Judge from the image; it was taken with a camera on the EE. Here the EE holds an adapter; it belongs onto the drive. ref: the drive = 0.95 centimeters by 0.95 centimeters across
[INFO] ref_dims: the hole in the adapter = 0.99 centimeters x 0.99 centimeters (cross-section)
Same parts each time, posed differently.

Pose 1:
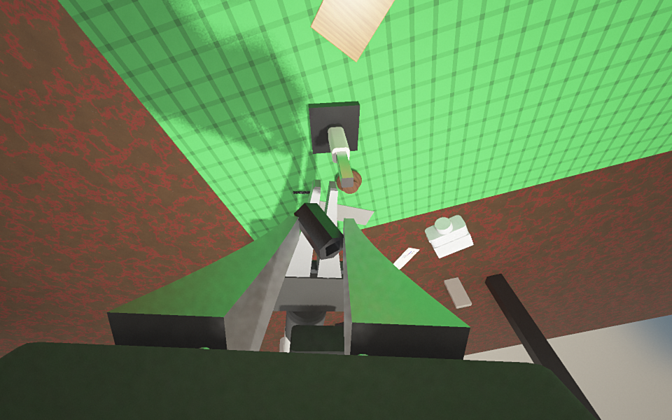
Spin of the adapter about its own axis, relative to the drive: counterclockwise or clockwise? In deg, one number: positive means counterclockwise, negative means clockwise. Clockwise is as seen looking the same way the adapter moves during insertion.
1

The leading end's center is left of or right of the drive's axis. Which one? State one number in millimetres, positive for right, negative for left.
-33.4

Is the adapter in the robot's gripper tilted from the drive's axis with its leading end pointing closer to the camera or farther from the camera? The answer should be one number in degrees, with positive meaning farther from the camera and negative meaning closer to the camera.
-3

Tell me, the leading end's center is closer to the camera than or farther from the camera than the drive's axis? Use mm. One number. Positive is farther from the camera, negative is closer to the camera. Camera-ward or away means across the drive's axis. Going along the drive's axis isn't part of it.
-3.2
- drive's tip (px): (347, 182)
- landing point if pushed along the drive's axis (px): (305, 185)

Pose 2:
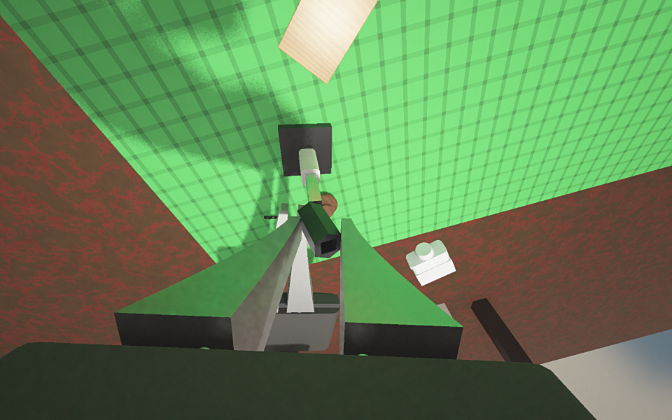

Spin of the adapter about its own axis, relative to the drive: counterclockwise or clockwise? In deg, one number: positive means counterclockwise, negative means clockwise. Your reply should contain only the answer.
0

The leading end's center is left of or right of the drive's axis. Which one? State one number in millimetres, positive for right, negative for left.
-4.8

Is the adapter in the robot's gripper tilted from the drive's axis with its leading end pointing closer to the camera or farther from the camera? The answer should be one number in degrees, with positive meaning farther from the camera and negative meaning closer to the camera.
1

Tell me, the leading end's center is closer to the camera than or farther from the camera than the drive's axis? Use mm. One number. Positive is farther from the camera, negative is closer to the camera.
0.3
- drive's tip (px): (315, 206)
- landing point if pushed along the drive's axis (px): (308, 207)

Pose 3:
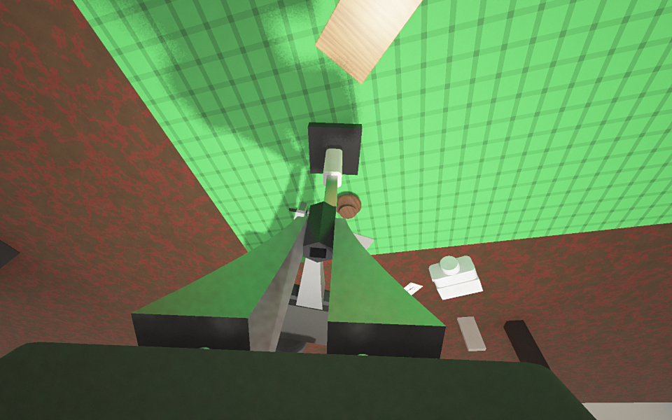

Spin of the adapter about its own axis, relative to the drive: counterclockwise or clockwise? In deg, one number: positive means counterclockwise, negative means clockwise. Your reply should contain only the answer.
-4

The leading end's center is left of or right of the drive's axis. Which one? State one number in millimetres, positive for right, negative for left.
-4.8

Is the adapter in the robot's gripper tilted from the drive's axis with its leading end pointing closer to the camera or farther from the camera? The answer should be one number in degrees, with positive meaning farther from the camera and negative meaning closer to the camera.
-3

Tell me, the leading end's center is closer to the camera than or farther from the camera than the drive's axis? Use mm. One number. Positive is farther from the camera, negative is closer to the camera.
-3.2
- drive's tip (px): (329, 210)
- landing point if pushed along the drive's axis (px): (323, 206)
